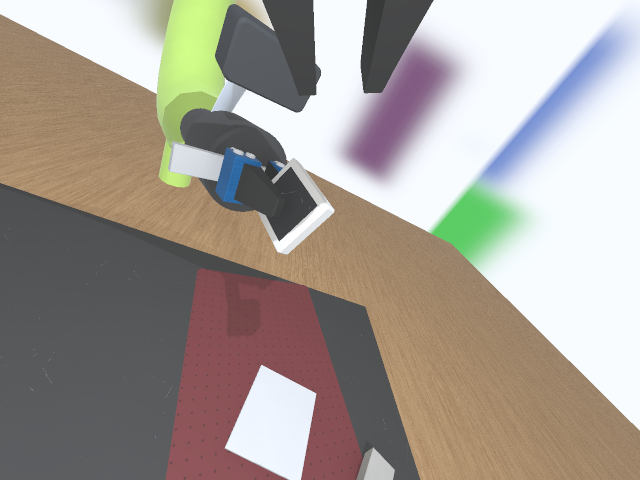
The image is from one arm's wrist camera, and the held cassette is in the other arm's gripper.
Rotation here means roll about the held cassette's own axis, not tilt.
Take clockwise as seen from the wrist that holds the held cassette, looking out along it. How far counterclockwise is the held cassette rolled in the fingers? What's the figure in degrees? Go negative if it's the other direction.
18
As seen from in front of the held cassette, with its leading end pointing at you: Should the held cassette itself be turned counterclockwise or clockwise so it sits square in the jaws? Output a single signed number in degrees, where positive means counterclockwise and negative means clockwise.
18
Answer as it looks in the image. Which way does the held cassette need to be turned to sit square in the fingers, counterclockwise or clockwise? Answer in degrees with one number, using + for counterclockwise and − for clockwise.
18
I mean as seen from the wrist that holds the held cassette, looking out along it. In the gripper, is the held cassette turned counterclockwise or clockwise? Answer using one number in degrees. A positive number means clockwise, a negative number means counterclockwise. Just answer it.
-18
